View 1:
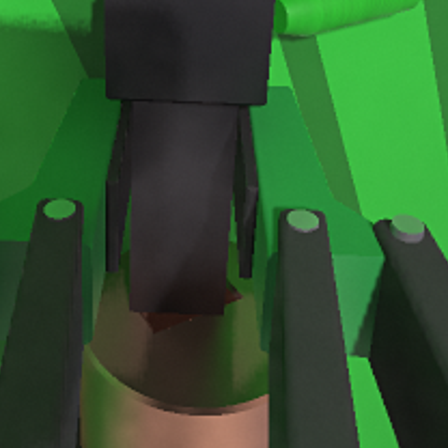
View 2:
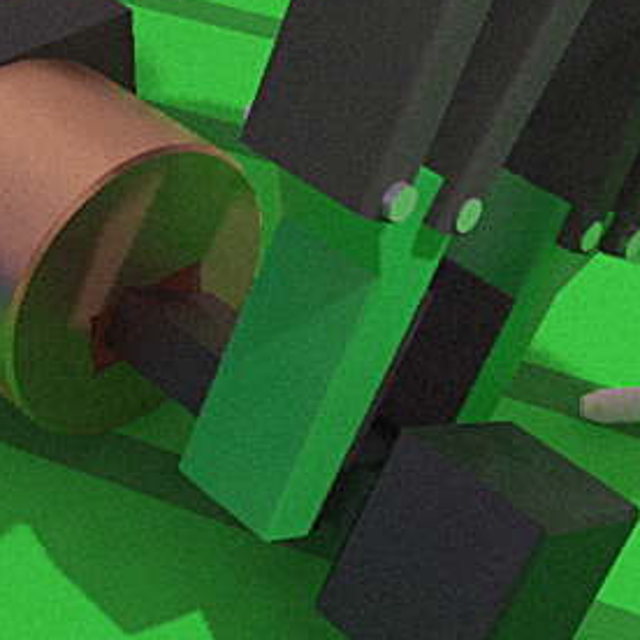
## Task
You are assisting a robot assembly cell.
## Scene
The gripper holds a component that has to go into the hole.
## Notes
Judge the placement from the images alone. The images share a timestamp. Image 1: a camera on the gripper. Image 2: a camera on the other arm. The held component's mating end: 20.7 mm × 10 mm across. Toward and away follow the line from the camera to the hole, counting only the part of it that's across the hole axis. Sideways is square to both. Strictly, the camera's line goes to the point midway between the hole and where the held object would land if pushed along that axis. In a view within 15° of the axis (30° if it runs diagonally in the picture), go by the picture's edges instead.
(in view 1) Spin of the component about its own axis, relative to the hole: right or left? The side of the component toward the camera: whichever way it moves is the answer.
Left
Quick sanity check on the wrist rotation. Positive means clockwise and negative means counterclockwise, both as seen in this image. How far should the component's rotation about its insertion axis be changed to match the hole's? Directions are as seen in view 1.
-31°
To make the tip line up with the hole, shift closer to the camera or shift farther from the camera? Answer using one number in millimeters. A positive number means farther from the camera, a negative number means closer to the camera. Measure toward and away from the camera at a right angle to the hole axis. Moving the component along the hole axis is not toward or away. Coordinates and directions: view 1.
0.4
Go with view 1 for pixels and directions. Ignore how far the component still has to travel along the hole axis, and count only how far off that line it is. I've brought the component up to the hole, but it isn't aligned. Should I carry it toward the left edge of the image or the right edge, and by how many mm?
The right edge, 2.0 mm
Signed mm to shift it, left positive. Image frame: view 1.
-2.0 mm
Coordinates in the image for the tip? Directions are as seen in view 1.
(177,297)
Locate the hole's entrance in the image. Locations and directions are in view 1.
(186,297)
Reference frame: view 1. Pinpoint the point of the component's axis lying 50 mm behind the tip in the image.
(185,98)
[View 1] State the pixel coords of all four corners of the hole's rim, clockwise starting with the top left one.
(134,297), (213,268), (237,296), (155,329)
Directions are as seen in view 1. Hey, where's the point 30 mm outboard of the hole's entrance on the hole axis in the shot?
(191,183)
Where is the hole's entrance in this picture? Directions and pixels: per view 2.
(147,317)
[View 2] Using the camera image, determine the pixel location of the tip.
(157,316)
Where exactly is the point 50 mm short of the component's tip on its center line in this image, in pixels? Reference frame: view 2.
(380,484)
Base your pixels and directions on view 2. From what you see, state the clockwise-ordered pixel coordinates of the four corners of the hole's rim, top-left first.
(93,320), (196,265), (197,314), (97,370)
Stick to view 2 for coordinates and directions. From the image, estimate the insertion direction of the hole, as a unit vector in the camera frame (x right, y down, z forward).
[-0.69, -0.49, 0.53]
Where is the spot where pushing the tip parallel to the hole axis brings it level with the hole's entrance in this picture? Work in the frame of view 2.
(156,316)
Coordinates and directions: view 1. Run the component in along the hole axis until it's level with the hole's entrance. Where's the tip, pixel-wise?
(177,297)
